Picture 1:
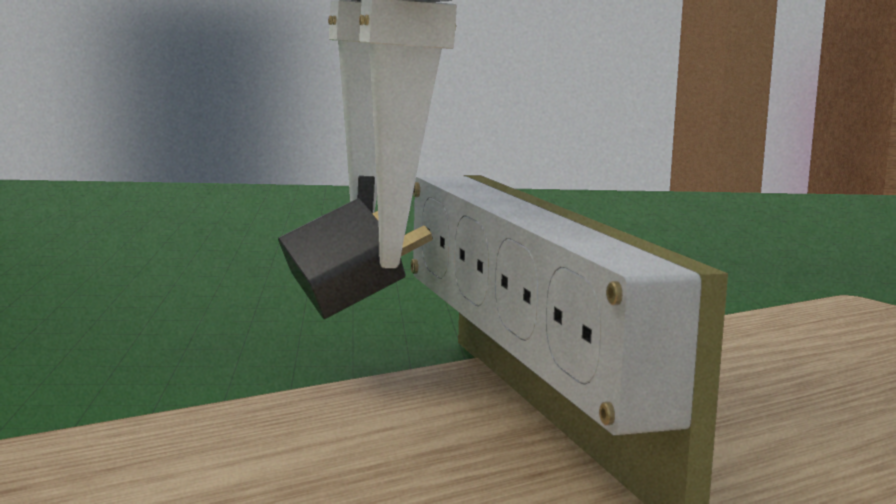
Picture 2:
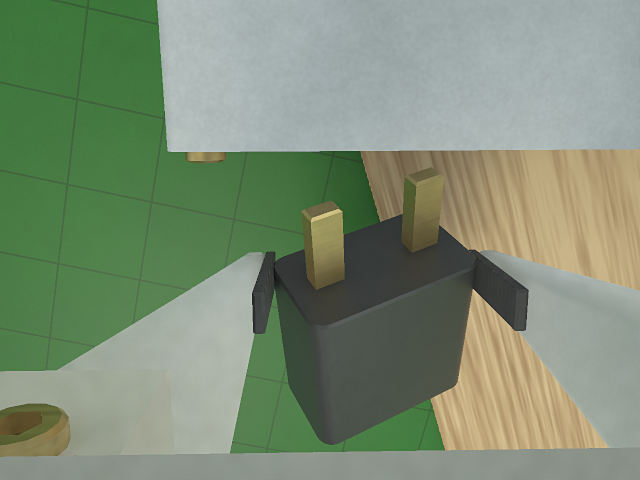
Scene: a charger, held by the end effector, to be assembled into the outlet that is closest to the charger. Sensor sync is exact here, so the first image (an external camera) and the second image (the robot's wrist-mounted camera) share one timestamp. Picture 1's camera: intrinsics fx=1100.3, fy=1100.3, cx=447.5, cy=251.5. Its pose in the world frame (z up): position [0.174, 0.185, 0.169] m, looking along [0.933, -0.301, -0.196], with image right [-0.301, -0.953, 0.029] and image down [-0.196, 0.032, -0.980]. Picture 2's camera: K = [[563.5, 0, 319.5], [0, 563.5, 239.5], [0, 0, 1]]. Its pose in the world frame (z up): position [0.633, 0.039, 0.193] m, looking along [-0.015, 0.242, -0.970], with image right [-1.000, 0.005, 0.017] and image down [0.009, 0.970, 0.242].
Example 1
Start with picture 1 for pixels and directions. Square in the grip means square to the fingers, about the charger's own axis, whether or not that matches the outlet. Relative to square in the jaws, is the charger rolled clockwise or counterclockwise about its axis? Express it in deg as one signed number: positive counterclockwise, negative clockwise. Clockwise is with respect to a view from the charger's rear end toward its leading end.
-26
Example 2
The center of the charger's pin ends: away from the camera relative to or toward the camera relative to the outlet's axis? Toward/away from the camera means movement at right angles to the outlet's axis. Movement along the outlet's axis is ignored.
toward
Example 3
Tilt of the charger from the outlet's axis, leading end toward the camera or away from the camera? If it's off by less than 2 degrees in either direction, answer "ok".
ok
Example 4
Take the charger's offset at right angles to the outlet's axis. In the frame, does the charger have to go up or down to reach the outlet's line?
It has to go down in the frame.
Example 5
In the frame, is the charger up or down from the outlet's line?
It's up from the line in the frame.
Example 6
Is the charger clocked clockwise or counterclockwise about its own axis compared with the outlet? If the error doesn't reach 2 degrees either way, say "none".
clockwise
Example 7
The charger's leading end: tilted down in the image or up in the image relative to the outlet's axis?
up
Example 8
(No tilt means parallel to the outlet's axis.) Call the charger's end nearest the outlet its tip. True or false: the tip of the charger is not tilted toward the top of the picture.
False
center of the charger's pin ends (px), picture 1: [417, 218]
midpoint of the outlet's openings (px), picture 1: [434, 237]
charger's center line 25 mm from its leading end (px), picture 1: [366, 245]
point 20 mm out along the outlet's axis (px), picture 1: [390, 238]
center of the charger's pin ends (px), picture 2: [374, 191]
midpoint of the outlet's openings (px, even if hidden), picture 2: [362, 140]
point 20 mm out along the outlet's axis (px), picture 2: [360, 239]
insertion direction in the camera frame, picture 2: [0.00, -0.97, -0.24]
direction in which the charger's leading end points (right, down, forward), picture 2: [-0.05, -0.78, -0.63]
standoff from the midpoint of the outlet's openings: 8.6 mm
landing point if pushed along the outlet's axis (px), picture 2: [375, 144]
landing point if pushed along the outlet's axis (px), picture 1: [436, 218]
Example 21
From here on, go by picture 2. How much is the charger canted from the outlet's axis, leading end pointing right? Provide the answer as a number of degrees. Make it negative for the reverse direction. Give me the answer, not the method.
-1
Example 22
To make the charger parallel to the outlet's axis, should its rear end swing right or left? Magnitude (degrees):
left, 1 degree
